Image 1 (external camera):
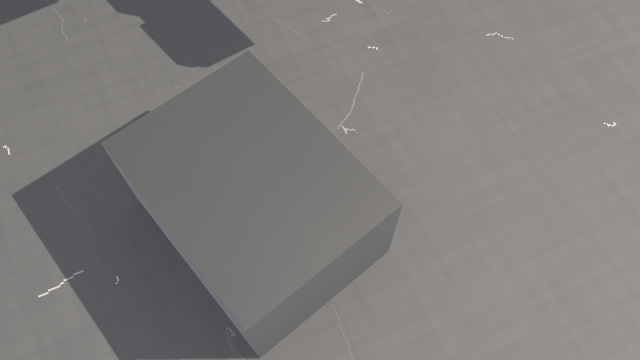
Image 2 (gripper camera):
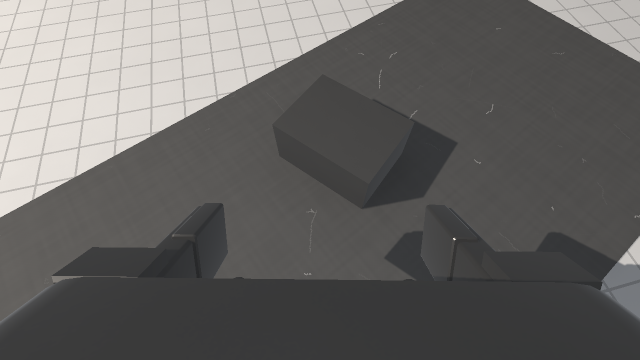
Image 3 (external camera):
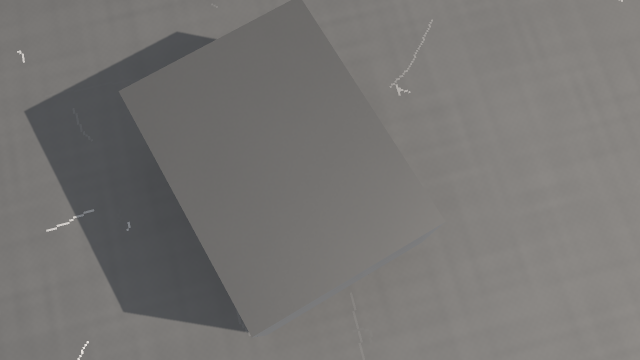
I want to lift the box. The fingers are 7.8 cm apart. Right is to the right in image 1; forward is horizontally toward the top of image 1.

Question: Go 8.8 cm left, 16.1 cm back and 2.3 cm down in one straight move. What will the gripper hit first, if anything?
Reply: Nothing
